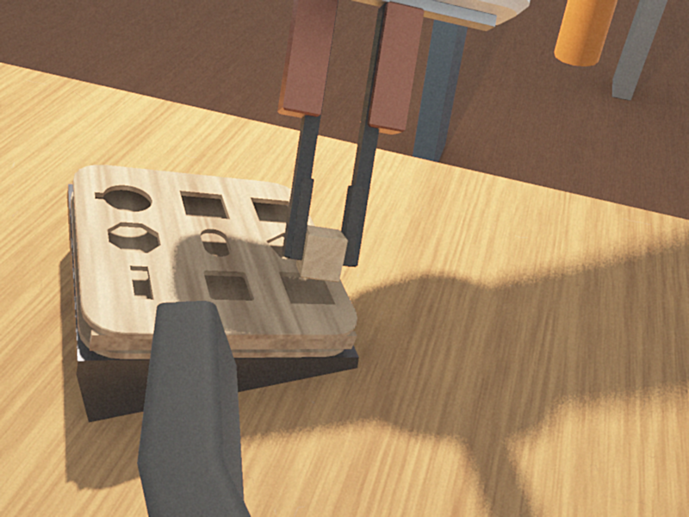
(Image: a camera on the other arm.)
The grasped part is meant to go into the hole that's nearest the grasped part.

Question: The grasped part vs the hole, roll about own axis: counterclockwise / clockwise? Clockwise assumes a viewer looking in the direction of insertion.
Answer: clockwise
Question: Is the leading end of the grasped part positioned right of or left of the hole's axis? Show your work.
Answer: Leading end at (316,274), hole at (306,288)
Gap along the axis ≈ 8.5 mm
Pushed straight in, it lands at (311,288)
Its miss has a component of 4.7 px right
Scale that way ≈ 2.1 px/mm
Offset = 4.7 / 2.1 = 2.2 mm
Answer: right
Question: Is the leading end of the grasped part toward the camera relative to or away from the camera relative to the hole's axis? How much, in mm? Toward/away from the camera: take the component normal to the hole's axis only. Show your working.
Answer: Leading end at (316,274), hole at (306,288)
Gap along the axis ≈ 8.5 mm
Pushed straight in, it lands at (311,288)
Its miss has a component of 1.7 px away from the camera
Scale that way ≈ 1.24 px/mm
Offset = 1.7 / 1.24 = 1.4 mm
Answer: away, 1.4 mm
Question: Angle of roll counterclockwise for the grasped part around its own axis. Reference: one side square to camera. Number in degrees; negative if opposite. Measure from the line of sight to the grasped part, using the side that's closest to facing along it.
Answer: 12
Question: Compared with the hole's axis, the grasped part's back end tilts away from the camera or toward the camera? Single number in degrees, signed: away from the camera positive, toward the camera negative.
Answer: 19
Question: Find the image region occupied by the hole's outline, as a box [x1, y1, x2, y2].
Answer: [278, 271, 335, 304]
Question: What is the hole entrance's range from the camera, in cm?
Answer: 33.4 cm
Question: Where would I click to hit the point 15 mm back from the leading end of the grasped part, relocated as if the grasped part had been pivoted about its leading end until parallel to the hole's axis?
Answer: (326,249)
